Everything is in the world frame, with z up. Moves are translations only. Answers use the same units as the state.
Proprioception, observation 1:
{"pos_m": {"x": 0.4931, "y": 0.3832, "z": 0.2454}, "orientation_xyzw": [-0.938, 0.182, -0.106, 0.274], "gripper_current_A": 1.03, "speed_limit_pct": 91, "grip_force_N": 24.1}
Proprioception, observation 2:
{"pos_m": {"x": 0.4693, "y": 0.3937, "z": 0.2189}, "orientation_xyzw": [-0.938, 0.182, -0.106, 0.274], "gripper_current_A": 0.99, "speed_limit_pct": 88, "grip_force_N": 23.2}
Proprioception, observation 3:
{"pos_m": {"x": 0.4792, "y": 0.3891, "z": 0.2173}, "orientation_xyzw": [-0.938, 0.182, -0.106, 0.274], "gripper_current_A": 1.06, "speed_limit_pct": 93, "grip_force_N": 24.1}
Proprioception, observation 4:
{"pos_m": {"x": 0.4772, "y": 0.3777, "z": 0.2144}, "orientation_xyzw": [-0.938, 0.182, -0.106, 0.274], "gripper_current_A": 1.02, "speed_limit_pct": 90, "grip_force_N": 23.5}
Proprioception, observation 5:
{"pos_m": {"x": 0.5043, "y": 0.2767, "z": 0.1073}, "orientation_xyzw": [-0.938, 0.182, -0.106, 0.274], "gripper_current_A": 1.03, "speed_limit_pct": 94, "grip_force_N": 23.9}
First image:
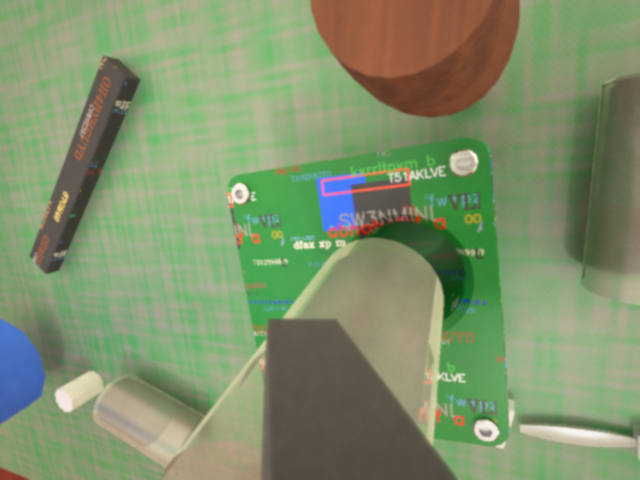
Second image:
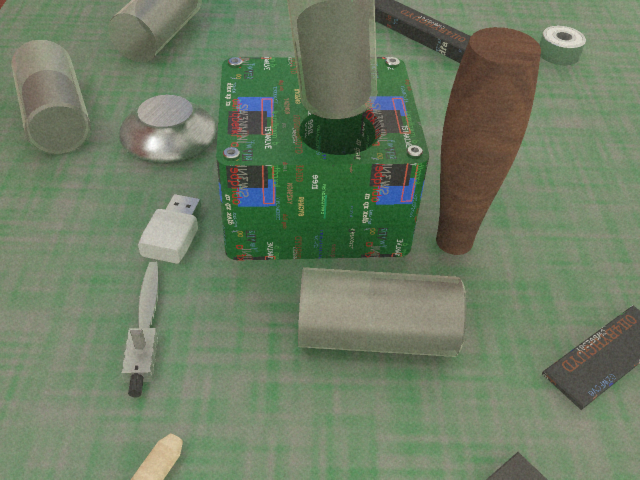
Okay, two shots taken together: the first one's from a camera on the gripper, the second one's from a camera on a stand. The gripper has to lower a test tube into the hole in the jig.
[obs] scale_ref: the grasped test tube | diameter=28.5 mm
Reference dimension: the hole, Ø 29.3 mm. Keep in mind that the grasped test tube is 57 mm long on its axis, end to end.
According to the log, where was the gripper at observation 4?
{"x": 0.4772, "y": 0.3777, "z": 0.2144}

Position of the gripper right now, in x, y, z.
{"x": 0.5043, "y": 0.2767, "z": 0.1073}

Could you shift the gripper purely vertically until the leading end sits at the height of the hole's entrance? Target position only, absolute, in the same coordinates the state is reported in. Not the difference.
{"x": 0.5043, "y": 0.2767, "z": 0.0955}
